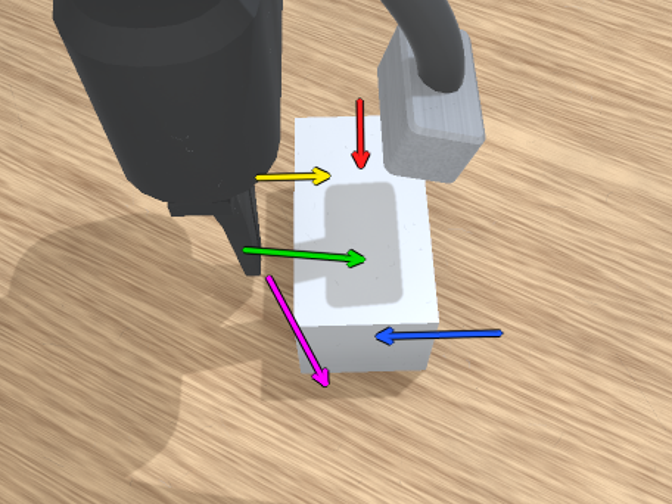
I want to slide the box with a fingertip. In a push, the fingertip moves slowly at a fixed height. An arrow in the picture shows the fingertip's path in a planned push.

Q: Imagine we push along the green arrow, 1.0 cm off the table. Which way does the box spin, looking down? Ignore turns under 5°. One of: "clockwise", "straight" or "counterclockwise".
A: straight
